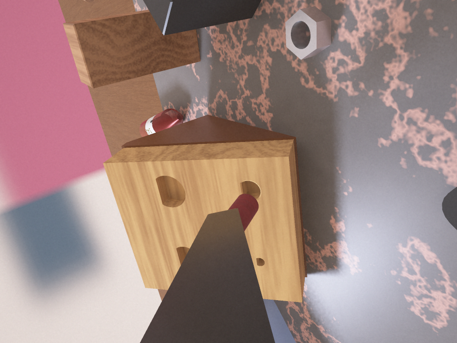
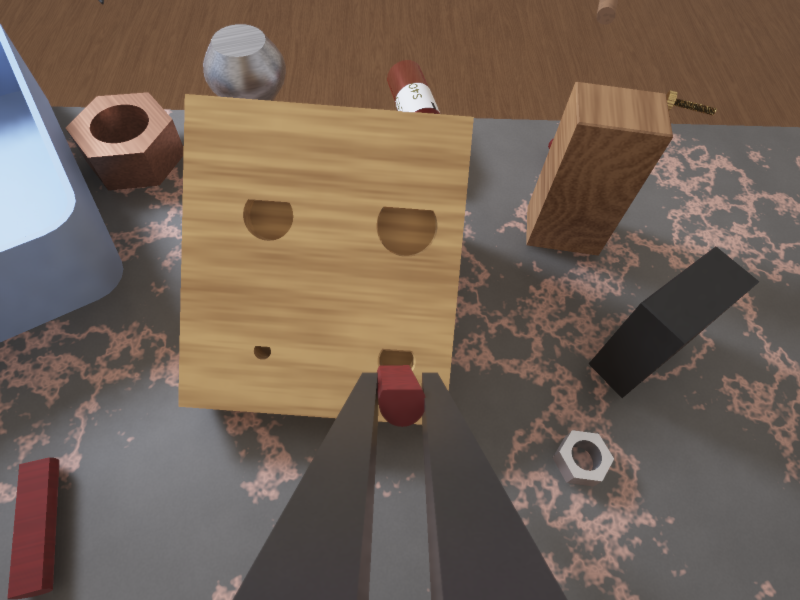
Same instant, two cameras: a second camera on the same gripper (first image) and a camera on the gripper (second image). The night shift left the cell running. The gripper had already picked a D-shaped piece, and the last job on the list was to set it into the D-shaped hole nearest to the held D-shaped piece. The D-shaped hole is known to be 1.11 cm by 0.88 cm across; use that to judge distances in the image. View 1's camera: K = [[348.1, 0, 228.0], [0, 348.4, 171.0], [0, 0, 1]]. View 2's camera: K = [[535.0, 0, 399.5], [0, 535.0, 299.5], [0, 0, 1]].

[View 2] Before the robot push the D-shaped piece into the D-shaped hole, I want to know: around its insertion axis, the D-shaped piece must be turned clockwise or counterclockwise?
Clockwise
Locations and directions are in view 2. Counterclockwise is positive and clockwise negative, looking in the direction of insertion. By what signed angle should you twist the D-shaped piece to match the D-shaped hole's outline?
-4°
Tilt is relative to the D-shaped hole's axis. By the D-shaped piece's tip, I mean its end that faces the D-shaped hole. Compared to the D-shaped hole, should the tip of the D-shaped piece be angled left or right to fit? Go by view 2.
Right.
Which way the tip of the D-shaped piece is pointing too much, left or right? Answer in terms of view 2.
It points too much to the left.
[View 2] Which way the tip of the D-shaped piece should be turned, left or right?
It should be turned to the right.
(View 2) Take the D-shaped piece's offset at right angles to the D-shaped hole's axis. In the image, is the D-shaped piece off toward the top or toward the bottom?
Bottom
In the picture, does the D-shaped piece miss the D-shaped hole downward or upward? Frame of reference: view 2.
It misses downward in the picture.
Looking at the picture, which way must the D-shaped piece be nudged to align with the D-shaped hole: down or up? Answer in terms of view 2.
Up
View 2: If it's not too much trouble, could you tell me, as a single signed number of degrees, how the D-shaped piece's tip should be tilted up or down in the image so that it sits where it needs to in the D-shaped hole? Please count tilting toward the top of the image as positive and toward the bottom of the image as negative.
+7°
